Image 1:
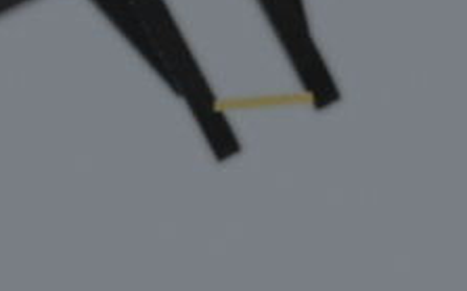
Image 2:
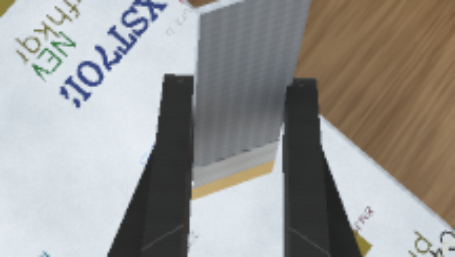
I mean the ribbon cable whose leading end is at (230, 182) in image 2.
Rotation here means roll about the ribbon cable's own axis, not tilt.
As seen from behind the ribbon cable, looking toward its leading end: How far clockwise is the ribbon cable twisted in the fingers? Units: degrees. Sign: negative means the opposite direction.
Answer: -22.4
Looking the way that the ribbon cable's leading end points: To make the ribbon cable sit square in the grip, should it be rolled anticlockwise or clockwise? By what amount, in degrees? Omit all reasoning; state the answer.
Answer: clockwise, 22.4 deg
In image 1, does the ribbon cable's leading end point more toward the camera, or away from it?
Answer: toward
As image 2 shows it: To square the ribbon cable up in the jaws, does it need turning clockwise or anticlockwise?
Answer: clockwise
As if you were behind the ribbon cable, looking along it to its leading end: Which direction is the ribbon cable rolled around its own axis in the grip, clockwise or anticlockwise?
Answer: anticlockwise
